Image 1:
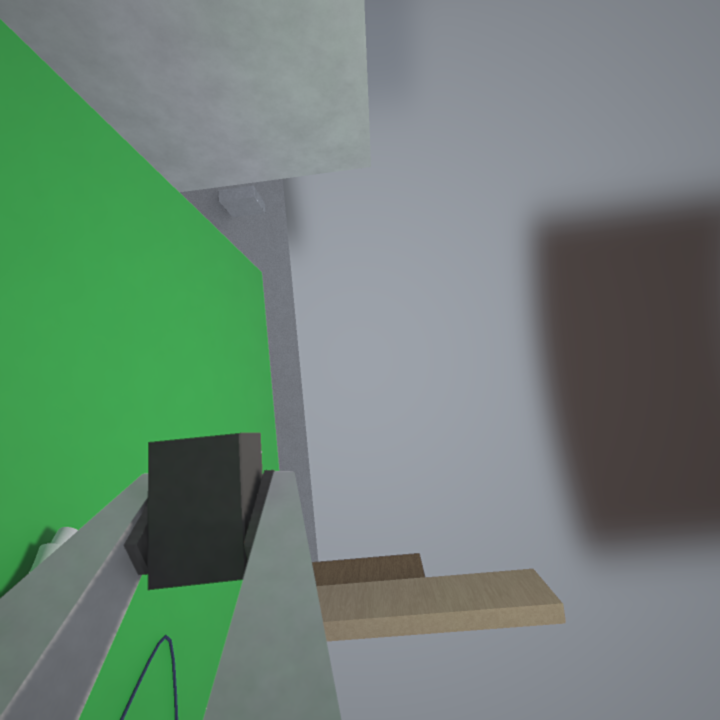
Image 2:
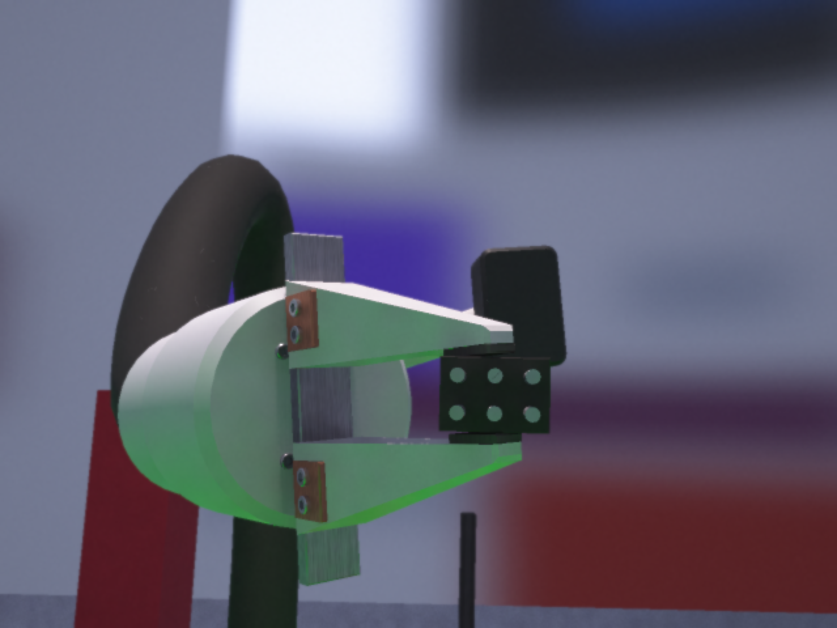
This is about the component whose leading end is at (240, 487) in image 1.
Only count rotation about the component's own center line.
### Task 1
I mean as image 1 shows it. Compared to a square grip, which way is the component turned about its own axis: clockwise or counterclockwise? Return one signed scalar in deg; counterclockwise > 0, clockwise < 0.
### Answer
+5.0
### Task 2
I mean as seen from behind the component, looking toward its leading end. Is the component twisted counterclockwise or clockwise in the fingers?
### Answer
Counterclockwise
